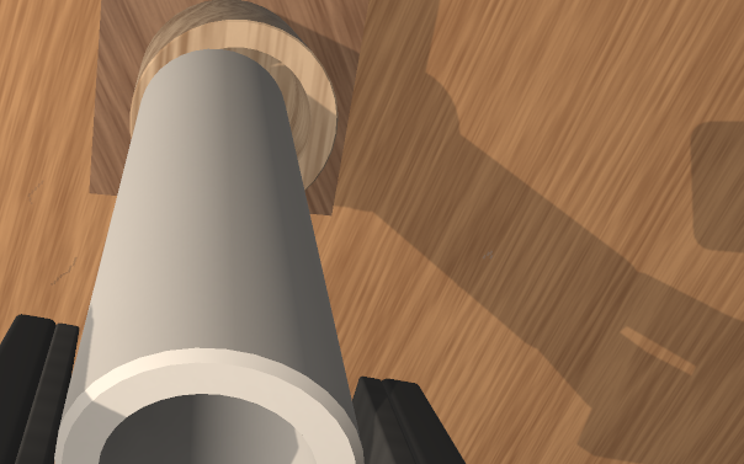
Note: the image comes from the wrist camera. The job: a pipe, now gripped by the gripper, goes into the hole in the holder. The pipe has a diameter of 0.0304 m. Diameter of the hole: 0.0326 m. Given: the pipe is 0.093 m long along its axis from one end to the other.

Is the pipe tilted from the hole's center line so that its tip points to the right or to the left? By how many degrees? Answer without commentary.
right, 4°
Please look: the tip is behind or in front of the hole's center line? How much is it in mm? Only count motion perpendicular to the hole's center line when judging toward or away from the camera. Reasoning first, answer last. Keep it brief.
Tip at (212, 119), hole at (233, 124)
Gap along the axis ≈ 2.0 mm
Pushed straight in, it lands at (211, 117)
Its miss has a component of 11.2 px toward the viewer
Scale that way ≈ 4.59 px/mm
Offset = 11.2 / 4.59 = 2.4 mm
So: in front, 2.4 mm
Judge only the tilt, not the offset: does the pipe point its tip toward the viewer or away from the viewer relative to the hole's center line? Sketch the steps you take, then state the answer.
If it were straight, the pipe would be seen about 16° from end-on
It's seen about 22° from end-on
Its back end leans 22 - 16 = 6° away from the viewer, so its tip points toward the viewer
So: toward
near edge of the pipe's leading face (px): (198, 50)
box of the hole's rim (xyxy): [156, 47, 311, 196]
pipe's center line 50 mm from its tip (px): (210, 246)
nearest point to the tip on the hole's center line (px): (234, 127)
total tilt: 7°
